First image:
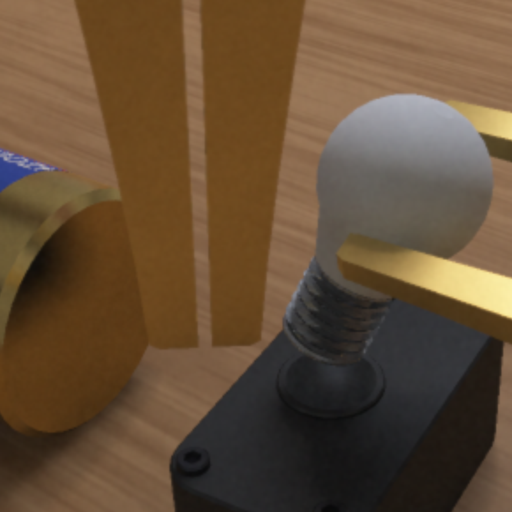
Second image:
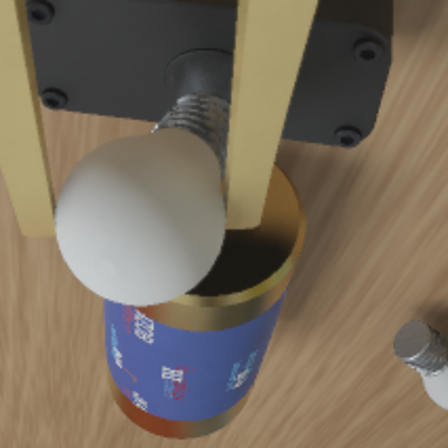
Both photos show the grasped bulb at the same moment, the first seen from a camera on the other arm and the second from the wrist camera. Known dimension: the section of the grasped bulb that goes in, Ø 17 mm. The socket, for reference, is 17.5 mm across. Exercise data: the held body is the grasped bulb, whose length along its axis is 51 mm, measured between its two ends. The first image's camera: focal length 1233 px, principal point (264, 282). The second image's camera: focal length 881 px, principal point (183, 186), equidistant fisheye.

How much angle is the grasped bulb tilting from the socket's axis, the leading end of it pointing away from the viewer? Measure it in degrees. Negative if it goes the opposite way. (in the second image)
+19
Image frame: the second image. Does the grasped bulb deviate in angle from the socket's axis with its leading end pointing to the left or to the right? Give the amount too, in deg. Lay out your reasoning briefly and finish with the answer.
Leading end at (208, 126)
50 mm back along its center line: (106, 267)
If it were straight, that would be at (166, 345)
The difference has a component of 71.2 px to the left
At about 5.9 px/mm, that's 71.2 / 5.9 = 12.1 mm
Its back end leans asin(12.1 / 50) = 14° that way, so its leading end points to the right
Answer: 14° right
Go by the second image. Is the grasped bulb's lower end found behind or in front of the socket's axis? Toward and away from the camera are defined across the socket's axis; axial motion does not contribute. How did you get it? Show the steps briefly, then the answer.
The second image: leading end at (208, 126), socket at (211, 85)
The first image: leading end at (322, 337), socket at (330, 378)
Let g be the gap along the axis, d the offset away from the second image's camera, and s the offset to the right in the second image
s ≈ 0.8 mm
In the second image it looks 8.4 mm out along the axis: 0.75 g + 0.66 d = 8.4
In the first image it looks -1.5 mm across the axis (right is positive): -0.83 d - 0.56 s = -1.5
Solving: g = 10.1 mm, d = 1.3 mm
Answer: Behind
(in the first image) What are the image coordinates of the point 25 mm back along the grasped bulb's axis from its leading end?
(377, 232)
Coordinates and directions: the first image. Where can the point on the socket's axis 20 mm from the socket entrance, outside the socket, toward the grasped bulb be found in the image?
(329, 294)
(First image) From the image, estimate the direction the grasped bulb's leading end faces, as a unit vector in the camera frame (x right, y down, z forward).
[-0.36, 0.76, 0.55]
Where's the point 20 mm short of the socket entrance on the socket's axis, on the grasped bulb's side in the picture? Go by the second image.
(197, 160)
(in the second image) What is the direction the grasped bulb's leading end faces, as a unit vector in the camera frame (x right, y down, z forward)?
[0.35, -0.51, 0.78]
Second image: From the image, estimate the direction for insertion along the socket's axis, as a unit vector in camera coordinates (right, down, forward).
[0.16, -0.81, 0.57]
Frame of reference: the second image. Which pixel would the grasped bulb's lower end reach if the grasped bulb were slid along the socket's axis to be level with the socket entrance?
(215, 90)
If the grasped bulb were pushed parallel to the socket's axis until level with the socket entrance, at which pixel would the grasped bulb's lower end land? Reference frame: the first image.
(323, 378)
